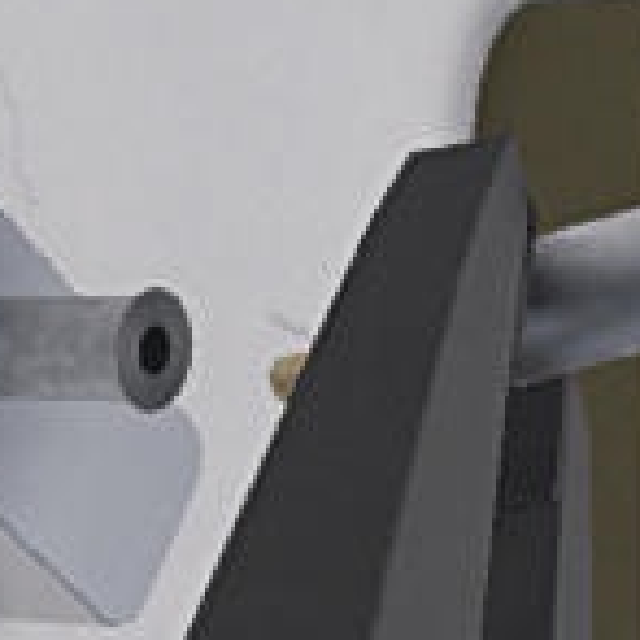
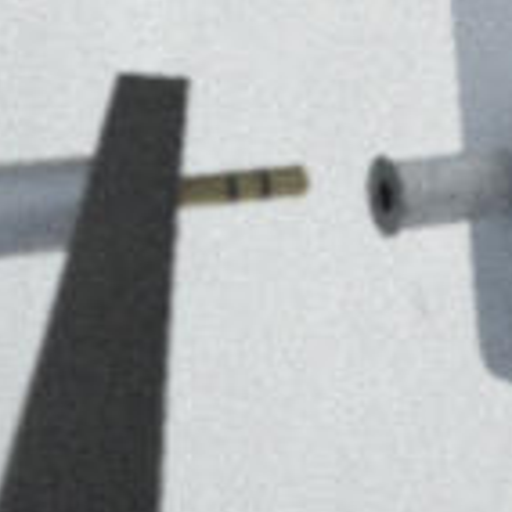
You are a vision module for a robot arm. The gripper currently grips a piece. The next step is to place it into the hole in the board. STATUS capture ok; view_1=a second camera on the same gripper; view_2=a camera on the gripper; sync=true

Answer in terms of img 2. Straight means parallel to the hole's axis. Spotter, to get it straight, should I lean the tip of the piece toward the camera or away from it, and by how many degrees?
Away from the camera, 19°

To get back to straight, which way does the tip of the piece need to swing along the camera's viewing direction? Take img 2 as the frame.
Away from the camera

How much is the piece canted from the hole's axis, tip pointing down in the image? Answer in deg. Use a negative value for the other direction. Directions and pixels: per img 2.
1

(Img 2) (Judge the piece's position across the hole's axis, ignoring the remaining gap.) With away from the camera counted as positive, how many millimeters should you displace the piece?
1 mm

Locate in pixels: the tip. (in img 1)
(276, 383)

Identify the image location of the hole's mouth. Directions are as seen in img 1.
(154, 349)

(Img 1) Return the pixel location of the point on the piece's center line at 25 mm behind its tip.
(596, 292)

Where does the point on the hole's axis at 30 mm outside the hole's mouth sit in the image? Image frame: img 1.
(513, 356)

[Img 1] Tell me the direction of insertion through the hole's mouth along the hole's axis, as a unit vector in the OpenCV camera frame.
[-0.93, 0.05, 0.36]

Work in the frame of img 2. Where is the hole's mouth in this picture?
(385, 196)

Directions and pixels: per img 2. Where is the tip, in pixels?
(308, 179)

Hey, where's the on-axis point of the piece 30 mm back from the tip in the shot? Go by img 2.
(21, 208)

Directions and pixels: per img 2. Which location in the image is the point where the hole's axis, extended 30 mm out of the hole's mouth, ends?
(121, 230)

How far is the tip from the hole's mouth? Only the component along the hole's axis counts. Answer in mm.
9 mm

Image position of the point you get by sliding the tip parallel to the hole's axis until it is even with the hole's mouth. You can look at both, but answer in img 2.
(387, 170)

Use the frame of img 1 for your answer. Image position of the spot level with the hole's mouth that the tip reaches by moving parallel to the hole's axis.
(169, 381)

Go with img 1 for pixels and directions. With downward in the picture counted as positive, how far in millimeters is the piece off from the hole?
+2 mm
